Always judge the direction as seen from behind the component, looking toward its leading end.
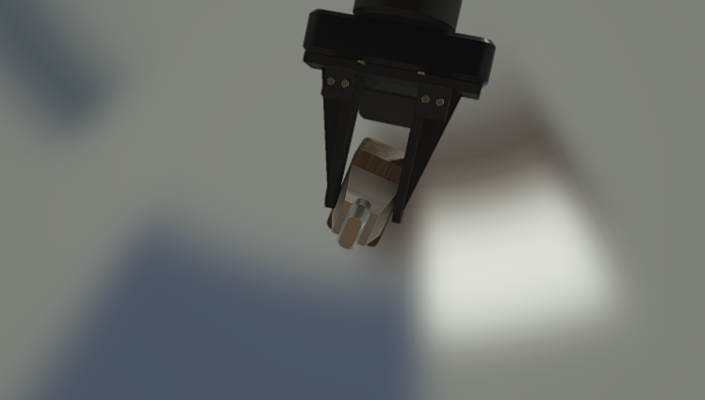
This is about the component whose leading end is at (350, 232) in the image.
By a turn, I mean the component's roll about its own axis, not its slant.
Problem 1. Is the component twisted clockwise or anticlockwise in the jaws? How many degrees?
anticlockwise, 14°

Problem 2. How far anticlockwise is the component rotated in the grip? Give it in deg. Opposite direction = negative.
14
